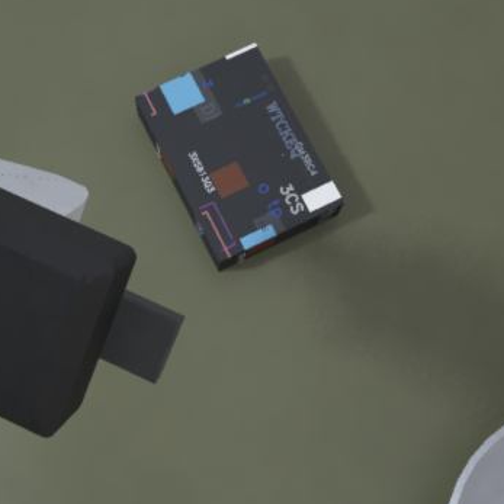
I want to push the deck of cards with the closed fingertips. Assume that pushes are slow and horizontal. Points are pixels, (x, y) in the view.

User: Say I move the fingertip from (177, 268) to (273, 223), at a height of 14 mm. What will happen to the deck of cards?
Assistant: It slides, and turns counterclockwise by about 30° (seen from above).
